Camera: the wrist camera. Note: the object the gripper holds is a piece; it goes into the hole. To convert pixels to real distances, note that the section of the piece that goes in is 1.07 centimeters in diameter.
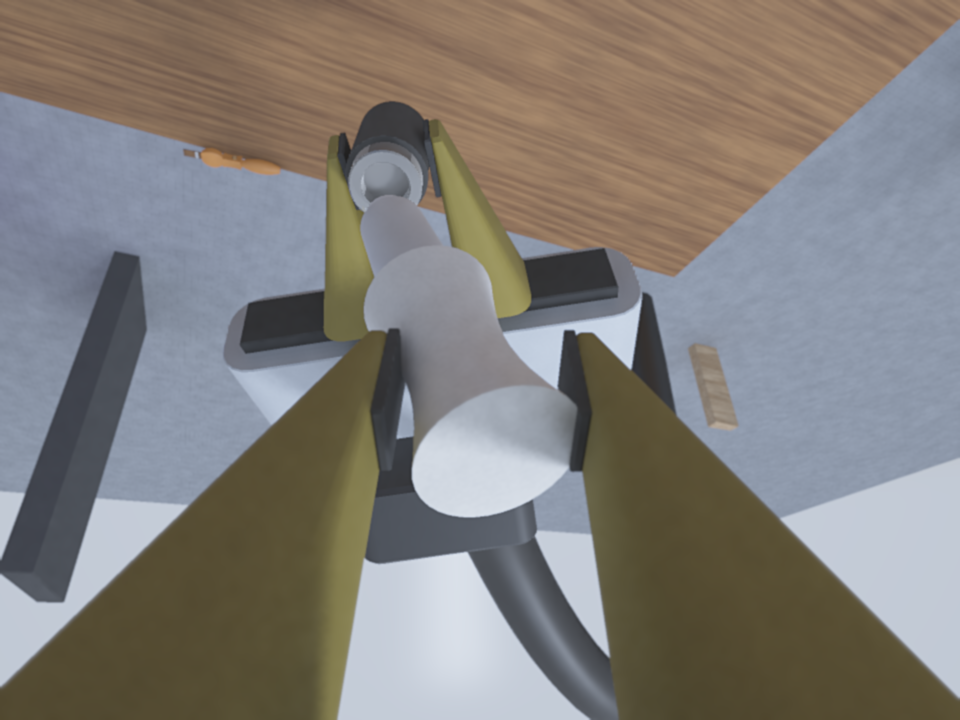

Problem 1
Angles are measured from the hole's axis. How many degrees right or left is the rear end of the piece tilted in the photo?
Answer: 14° right.
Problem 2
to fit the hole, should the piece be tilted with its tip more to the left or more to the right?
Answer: right
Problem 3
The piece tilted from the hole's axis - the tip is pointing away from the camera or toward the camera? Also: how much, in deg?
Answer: 4° away
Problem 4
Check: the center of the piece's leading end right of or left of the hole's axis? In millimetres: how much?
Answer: 2.0 mm right
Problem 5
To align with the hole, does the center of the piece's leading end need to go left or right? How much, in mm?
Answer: 2.0 mm left
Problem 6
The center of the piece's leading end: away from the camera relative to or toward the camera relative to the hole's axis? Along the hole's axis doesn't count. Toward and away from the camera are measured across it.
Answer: toward
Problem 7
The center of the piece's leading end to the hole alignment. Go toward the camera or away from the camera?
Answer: away
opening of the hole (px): (385, 187)
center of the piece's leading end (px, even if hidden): (388, 217)
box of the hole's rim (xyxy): [361, 163, 409, 209]
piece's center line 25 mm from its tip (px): (413, 269)
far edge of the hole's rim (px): (381, 209)
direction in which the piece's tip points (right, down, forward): [-0.31, -0.58, 0.75]
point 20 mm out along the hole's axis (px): (378, 221)
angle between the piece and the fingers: 18°
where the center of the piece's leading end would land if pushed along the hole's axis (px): (394, 181)
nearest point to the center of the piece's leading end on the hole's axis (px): (378, 223)
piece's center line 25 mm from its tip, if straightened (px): (379, 273)
